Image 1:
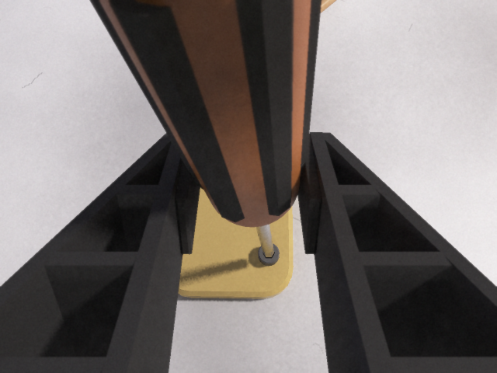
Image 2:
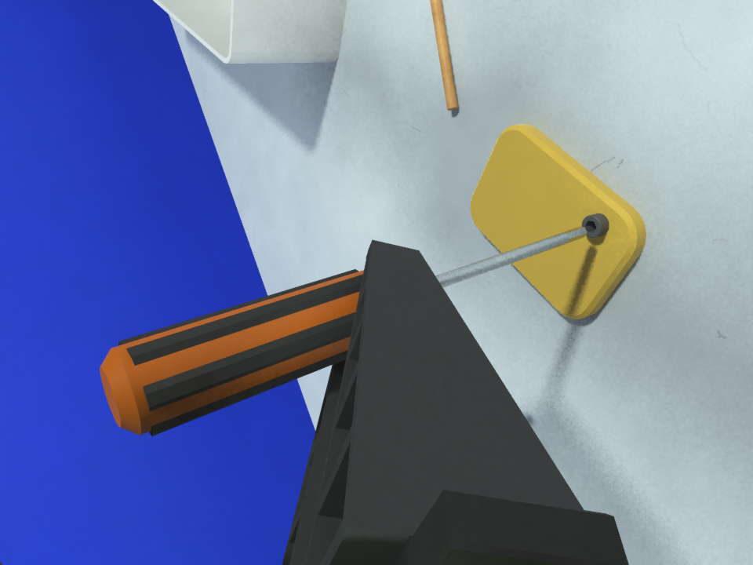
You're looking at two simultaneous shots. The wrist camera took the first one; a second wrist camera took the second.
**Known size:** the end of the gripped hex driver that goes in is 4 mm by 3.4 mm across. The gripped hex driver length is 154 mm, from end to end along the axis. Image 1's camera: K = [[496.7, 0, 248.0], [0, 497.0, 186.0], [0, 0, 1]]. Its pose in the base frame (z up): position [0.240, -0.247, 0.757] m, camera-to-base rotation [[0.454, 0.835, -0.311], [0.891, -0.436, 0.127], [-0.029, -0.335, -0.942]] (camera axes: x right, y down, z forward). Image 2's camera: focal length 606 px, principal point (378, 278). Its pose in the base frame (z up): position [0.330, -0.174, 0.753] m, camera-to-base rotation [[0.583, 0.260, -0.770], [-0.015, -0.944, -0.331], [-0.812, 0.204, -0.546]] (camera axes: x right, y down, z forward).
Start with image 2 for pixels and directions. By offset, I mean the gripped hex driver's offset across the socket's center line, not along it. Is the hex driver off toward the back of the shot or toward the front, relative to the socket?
Toward the front
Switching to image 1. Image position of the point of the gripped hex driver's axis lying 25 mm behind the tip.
(265, 238)
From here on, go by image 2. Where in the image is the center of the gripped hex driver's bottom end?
(582, 231)
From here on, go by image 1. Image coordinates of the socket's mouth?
(268, 252)
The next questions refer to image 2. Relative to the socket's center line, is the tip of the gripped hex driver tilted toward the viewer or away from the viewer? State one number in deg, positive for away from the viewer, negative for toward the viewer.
-1
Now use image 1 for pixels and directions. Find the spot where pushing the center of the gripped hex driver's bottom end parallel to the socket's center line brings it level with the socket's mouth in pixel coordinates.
(268, 255)
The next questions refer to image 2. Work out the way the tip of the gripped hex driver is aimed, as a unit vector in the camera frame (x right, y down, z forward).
[0.81, -0.26, 0.53]
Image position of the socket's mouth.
(590, 226)
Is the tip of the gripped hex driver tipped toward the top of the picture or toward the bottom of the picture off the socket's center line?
up
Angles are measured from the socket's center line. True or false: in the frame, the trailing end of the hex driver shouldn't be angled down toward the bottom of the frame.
True
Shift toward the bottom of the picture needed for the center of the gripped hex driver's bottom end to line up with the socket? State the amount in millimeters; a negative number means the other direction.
-0.9
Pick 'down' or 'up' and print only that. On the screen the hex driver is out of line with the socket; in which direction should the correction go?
up
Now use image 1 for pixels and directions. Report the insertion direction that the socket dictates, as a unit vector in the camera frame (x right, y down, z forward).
[0.03, 0.33, 0.94]
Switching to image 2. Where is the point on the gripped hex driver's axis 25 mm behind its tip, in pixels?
(533, 248)
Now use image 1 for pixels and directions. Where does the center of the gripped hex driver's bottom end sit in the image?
(268, 252)
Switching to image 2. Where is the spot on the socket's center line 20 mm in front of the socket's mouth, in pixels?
(552, 236)
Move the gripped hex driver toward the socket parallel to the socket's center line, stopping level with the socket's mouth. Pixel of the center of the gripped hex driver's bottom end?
(592, 229)
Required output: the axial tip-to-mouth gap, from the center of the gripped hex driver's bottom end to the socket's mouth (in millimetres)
5.6
